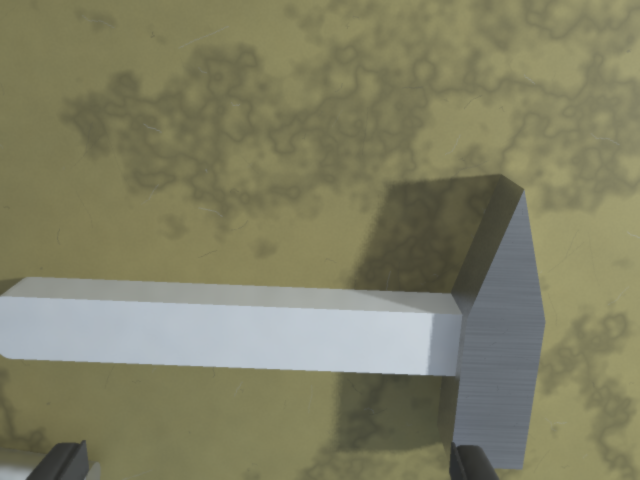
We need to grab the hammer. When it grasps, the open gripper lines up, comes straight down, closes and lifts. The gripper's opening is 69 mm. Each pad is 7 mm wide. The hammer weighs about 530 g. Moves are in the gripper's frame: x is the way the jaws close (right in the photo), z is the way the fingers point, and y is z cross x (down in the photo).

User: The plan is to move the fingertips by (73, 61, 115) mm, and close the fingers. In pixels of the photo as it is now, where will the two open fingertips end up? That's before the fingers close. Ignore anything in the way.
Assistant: (393, 407) and (567, 408)

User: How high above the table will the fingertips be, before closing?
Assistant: 7 mm

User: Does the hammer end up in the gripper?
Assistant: Yes.

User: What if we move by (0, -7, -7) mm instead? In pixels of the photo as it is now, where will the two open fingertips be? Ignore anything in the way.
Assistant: (68, 444) and (460, 446)

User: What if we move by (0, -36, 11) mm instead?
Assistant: (88, 260) and (450, 262)
